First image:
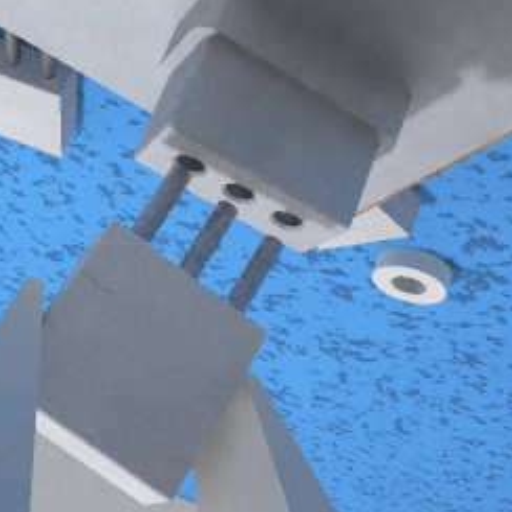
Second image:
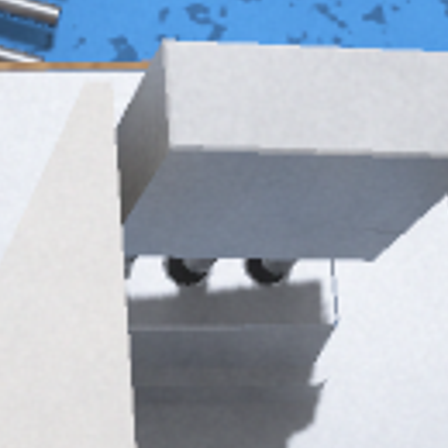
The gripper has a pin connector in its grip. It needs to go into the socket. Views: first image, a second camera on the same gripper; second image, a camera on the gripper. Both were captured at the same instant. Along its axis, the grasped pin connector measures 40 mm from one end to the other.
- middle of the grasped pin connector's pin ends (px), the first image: [227, 208]
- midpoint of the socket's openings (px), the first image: [238, 194]
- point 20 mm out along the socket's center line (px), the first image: [188, 319]
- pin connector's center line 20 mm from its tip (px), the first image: [156, 322]
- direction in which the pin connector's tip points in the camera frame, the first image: [0.51, -0.79, 0.34]
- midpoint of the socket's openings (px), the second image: [187, 263]
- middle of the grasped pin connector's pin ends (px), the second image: [198, 257]
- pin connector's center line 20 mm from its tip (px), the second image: [254, 187]
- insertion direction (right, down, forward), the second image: [-0.02, 0.44, 0.90]
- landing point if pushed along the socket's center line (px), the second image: [195, 266]
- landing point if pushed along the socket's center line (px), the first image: [234, 190]
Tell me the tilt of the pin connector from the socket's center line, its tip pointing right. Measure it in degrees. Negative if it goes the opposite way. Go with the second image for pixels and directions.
-9
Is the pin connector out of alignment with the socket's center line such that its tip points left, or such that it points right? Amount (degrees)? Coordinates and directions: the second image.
9 degrees left
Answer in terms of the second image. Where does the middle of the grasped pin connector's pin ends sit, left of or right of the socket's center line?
right
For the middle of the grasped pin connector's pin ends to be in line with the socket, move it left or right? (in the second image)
left
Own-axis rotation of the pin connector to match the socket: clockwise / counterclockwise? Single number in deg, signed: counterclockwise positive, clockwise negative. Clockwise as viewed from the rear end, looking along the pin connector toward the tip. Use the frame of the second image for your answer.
-1
